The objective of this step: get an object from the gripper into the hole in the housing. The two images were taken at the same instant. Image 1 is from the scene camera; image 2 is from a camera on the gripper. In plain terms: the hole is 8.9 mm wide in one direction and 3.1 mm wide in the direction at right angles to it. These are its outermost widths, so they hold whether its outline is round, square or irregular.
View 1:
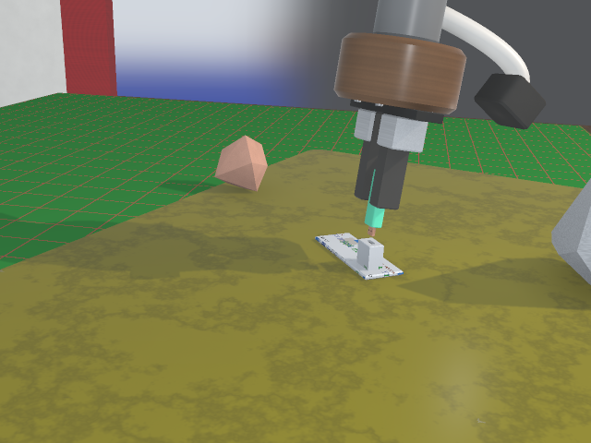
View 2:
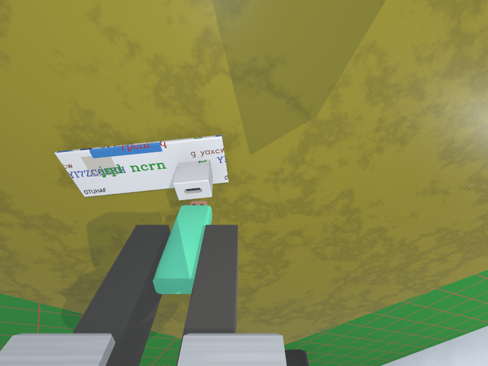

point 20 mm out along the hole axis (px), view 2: [188, 221]
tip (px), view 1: [370, 235]
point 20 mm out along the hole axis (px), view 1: [373, 215]
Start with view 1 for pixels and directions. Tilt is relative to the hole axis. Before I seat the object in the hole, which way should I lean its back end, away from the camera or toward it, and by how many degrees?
Toward the camera, by 8 degrees.
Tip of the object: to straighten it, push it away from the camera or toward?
Away
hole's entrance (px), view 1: [371, 242]
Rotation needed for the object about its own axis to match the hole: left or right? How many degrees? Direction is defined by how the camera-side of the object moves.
right, 4°
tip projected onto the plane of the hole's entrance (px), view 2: [200, 193]
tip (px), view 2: [199, 202]
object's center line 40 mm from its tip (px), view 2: [179, 272]
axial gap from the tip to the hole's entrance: 0.66 cm
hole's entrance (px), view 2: [193, 190]
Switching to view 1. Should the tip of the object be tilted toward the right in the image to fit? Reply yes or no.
yes
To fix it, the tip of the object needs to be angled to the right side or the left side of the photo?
It needs to be angled to the right side.
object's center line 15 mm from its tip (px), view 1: [374, 214]
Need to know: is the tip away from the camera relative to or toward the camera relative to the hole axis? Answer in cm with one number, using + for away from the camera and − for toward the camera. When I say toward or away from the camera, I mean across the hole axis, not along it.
-0.39
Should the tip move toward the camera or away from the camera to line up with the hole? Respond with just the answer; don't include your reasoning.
away
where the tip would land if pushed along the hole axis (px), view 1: [370, 243]
